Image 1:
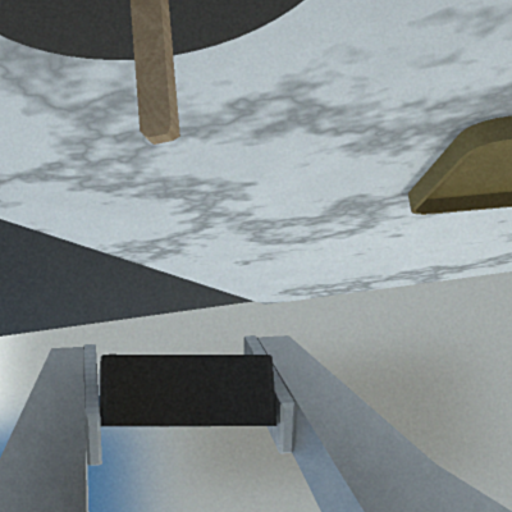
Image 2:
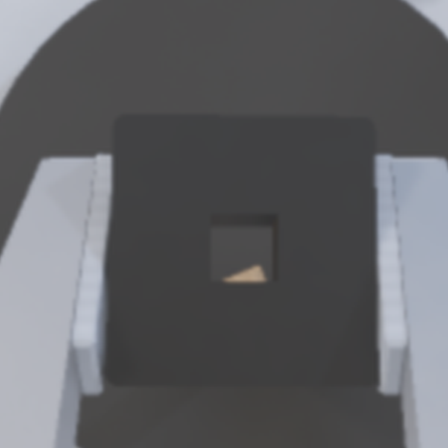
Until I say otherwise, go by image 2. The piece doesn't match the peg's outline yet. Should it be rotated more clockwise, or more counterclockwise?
It should be rotated more counterclockwise.
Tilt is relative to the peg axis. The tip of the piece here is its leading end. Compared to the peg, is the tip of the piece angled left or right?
Left.
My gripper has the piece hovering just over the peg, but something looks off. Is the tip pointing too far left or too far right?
Too far left.
